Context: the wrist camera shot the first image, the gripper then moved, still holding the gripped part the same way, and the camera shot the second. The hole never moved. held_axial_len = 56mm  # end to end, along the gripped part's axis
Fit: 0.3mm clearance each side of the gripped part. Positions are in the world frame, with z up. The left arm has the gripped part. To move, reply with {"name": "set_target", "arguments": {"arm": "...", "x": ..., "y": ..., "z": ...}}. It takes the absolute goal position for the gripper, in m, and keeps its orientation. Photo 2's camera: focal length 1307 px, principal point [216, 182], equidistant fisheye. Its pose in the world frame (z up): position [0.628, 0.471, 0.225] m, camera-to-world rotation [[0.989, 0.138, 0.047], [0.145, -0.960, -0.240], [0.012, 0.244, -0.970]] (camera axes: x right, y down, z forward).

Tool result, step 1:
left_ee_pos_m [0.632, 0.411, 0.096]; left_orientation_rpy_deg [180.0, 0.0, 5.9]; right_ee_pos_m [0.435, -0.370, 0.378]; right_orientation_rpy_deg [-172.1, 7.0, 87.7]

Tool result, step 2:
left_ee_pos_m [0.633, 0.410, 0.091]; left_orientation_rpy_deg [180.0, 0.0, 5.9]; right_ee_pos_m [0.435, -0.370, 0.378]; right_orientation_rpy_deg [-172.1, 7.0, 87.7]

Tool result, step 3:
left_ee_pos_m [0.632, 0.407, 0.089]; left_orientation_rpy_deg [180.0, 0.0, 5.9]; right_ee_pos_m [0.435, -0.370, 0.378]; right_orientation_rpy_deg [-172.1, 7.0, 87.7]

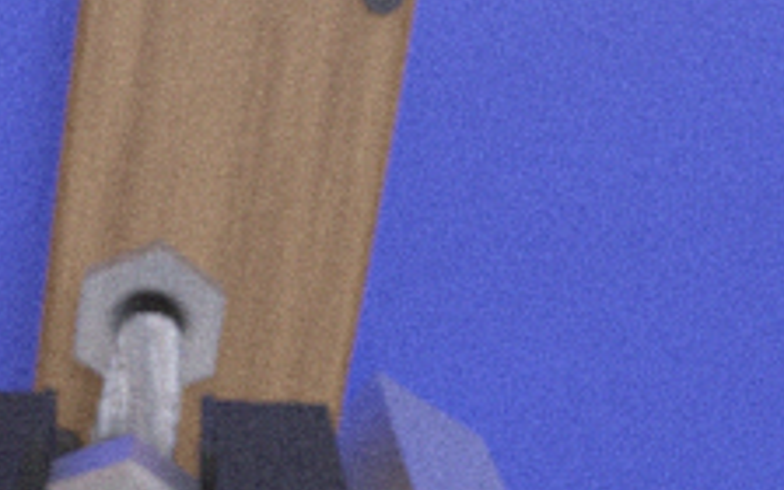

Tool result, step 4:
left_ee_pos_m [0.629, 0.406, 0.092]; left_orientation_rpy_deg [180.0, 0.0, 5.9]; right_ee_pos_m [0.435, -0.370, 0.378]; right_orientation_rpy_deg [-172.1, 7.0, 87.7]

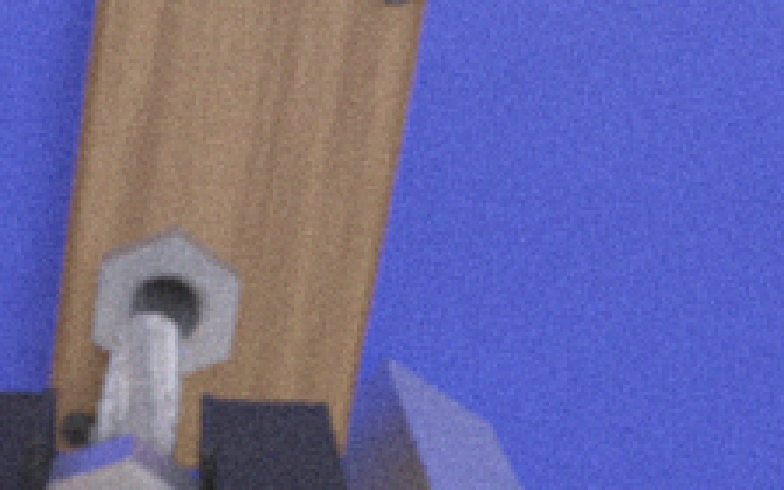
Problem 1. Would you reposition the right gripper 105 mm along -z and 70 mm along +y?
{"name": "set_target", "arguments": {"arm": "right", "x": 0.435, "y": -0.300, "z": 0.273}}
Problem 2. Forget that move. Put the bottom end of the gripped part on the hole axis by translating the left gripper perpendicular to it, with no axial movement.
{"name": "set_target", "arguments": {"arm": "left", "x": 0.631, "y": 0.408, "z": 0.092}}
